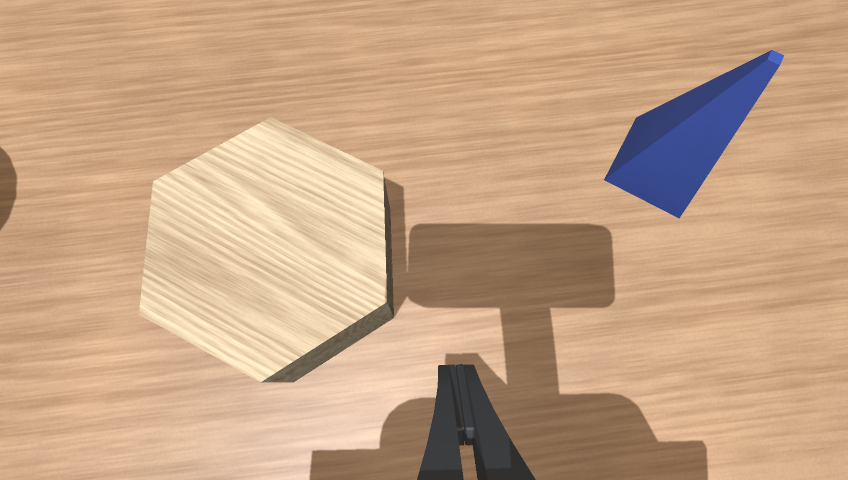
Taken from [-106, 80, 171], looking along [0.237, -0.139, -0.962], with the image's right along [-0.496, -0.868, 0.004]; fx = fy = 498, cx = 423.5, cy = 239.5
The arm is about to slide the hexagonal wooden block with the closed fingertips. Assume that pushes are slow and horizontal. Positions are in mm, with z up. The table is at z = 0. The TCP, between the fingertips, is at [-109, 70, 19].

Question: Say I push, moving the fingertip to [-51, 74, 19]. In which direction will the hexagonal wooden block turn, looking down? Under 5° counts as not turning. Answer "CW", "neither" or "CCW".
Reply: CCW

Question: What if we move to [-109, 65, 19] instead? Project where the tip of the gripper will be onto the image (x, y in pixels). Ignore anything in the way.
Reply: [470, 362]
